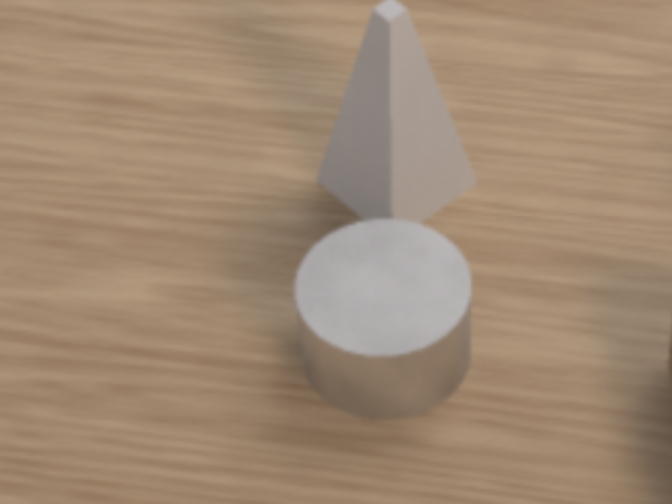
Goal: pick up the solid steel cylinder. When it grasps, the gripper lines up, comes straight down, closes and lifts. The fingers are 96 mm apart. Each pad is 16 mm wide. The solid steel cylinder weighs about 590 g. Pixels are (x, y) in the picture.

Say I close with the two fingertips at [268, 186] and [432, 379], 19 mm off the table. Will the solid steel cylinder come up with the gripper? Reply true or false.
true
